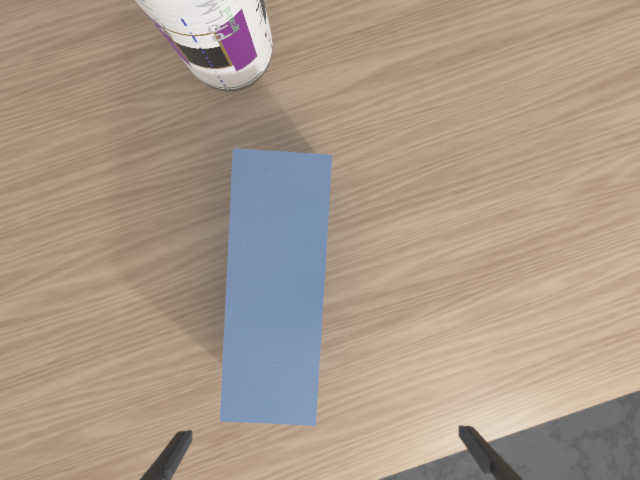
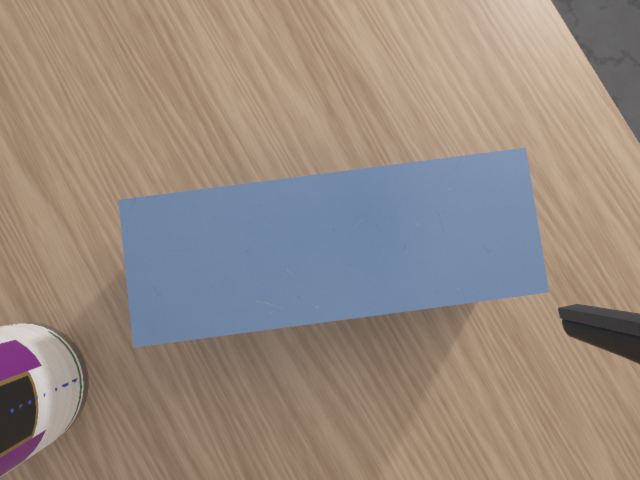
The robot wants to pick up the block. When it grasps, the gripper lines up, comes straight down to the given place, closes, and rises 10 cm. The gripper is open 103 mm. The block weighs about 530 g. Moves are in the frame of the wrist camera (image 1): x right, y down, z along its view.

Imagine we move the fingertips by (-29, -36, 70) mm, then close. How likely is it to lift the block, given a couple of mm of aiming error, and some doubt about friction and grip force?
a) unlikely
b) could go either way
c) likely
a
